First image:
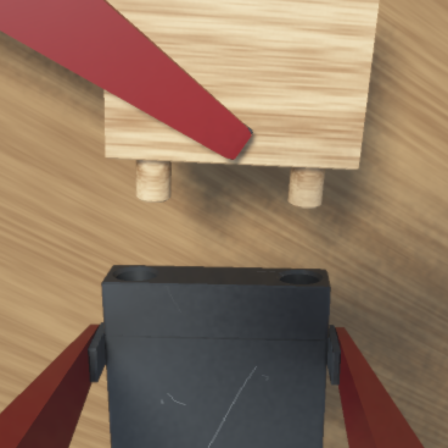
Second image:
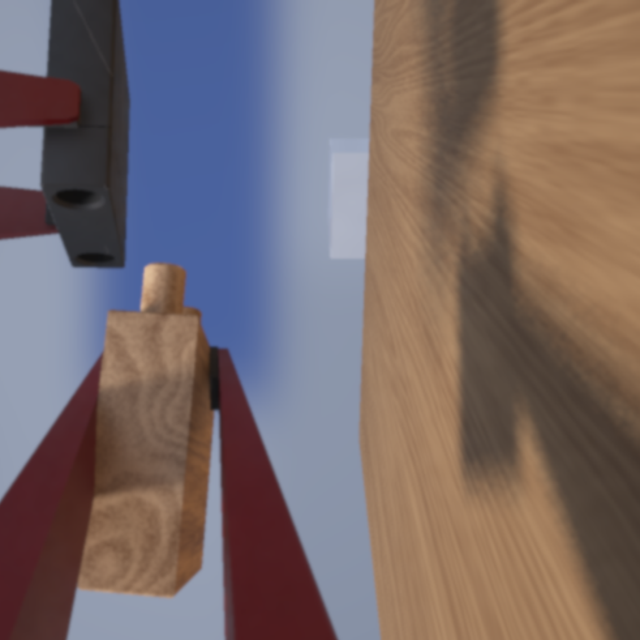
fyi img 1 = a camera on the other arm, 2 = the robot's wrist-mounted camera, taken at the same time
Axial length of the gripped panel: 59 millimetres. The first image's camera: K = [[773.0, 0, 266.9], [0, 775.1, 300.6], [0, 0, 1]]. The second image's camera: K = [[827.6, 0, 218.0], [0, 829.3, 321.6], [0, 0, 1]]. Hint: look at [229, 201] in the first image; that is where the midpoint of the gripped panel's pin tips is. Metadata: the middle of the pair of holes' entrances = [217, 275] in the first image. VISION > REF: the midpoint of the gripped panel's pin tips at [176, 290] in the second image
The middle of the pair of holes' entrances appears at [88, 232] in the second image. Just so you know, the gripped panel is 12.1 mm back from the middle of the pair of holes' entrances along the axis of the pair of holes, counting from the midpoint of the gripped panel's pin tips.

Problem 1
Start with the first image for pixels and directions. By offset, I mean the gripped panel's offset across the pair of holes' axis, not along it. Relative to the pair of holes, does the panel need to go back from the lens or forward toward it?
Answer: Forward toward the lens, 19.0 mm.
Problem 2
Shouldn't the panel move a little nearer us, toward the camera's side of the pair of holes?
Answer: Yes
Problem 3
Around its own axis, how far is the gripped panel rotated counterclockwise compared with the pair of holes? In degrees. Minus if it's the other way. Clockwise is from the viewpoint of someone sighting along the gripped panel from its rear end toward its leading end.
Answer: +6
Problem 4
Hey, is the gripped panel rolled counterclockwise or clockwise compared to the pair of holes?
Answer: Counterclockwise
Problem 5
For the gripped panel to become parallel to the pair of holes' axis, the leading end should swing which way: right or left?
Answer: Right
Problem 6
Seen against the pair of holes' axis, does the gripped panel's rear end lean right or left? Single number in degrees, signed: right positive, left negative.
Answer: +3
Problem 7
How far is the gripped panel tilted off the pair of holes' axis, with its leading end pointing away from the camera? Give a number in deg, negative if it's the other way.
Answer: +5
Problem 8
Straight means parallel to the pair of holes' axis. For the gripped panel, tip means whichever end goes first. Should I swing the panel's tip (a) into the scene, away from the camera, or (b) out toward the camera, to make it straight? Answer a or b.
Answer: b
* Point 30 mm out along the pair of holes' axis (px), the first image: [217, 136]
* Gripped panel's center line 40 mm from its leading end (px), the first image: [239, 22]
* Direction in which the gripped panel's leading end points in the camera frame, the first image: [-0.07, 0.91, 0.42]
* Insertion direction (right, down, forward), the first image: [-0.02, 0.94, 0.34]
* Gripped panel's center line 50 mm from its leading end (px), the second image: [154, 531]
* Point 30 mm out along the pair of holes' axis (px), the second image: [82, 370]
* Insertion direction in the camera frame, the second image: [0.00, -0.97, 0.25]
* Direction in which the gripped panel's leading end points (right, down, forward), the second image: [0.08, -0.98, 0.20]
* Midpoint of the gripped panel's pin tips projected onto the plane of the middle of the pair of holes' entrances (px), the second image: [177, 236]
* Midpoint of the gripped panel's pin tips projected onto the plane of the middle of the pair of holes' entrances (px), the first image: [229, 250]
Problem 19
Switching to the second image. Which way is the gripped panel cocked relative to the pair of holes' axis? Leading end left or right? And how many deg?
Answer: Right, 4 deg
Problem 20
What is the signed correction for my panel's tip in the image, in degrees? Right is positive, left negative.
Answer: -4°
